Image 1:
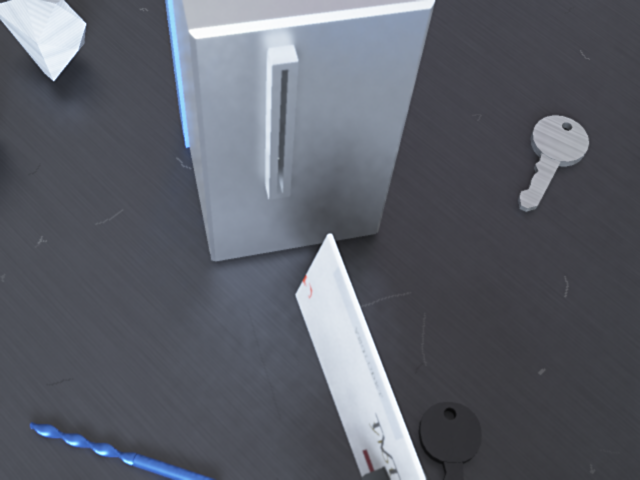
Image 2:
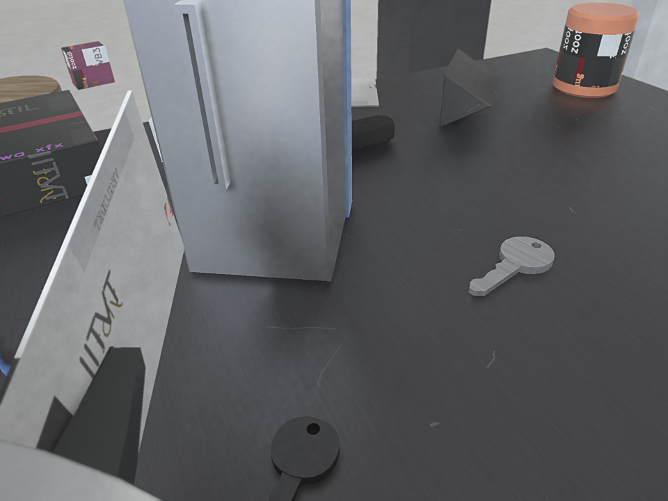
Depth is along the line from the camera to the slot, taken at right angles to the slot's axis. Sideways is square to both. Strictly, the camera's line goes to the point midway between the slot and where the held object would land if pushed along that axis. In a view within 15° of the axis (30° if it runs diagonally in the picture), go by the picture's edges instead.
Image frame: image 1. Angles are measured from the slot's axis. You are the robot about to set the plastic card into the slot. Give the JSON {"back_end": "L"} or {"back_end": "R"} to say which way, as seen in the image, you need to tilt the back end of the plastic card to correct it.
{"back_end": "L"}

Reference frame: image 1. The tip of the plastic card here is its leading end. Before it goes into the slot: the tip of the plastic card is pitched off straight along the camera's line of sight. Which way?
Toward the lens

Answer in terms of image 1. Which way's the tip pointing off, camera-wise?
Toward the camera.

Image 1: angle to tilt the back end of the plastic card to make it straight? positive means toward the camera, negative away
+14°

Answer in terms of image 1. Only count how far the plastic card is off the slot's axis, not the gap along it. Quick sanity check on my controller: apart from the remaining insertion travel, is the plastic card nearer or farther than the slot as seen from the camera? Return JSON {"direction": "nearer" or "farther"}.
{"direction": "farther"}

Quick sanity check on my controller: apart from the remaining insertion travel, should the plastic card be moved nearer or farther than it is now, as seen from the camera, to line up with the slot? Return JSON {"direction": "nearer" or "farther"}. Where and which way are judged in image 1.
{"direction": "nearer"}

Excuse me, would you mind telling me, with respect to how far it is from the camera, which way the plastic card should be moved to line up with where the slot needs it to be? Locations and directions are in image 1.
Nearer the camera

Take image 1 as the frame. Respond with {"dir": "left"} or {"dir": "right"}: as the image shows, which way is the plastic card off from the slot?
{"dir": "left"}

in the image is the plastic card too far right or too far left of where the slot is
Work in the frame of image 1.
too far left

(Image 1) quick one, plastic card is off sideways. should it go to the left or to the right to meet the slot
to the right
